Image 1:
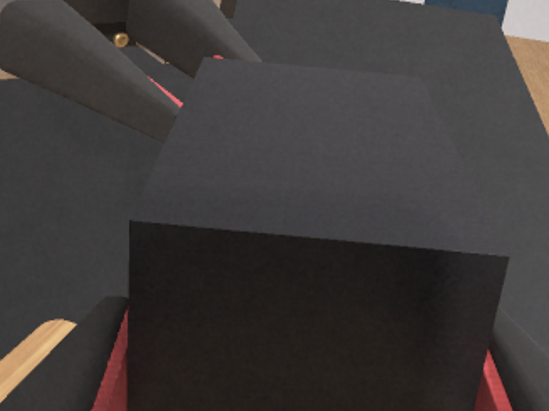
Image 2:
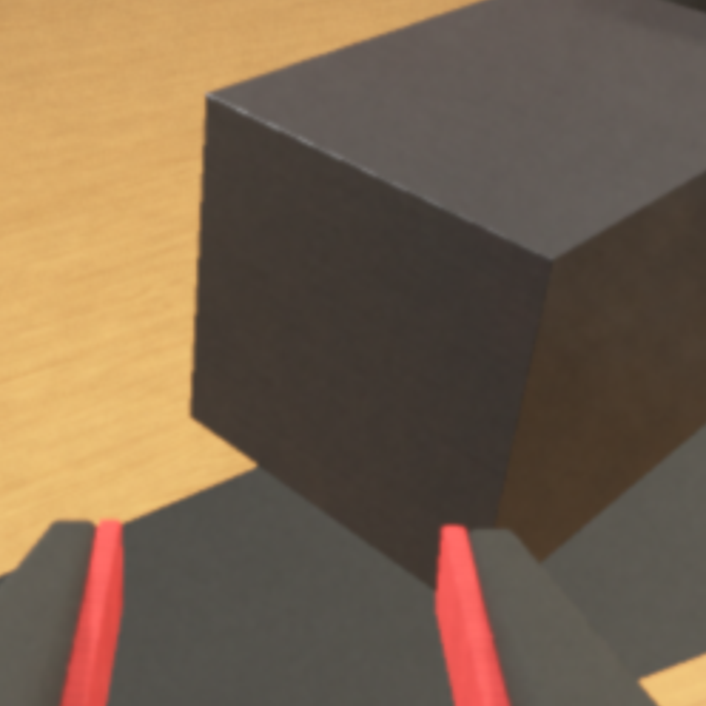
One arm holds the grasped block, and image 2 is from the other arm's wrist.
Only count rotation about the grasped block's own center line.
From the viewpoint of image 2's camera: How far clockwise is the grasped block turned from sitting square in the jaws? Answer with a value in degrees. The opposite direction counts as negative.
-4
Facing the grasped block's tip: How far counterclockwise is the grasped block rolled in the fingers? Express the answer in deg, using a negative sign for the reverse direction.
4
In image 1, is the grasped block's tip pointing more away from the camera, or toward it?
away
